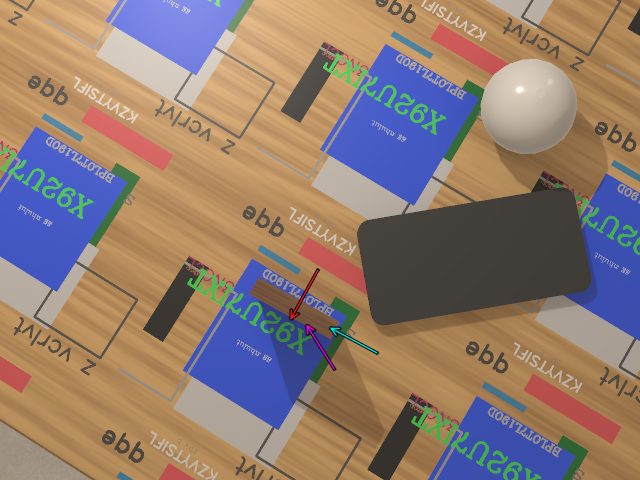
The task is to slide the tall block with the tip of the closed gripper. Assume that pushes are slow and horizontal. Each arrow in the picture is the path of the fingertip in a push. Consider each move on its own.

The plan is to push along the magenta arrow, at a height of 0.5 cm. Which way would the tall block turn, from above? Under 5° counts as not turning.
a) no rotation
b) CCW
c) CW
b

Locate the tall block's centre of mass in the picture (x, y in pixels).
(296, 309)

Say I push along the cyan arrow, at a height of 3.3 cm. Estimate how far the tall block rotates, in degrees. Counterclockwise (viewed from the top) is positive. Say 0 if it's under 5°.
0
